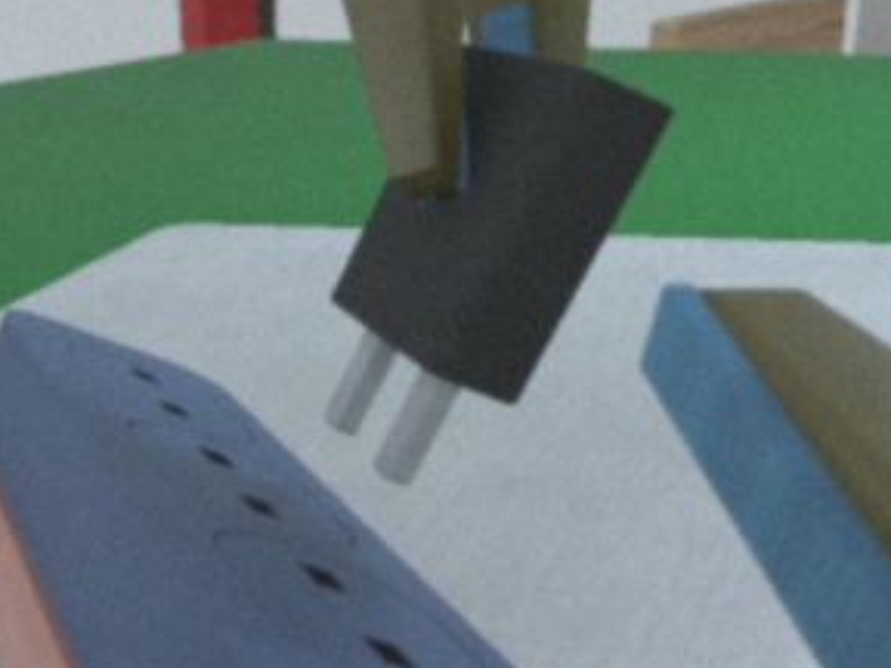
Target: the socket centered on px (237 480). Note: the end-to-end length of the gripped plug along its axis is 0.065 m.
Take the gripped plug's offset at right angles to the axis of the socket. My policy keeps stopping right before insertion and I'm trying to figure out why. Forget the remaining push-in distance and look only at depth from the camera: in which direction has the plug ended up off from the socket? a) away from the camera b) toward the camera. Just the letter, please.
a

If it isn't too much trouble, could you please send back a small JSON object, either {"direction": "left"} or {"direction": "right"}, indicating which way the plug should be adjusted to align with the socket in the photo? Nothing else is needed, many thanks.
{"direction": "left"}
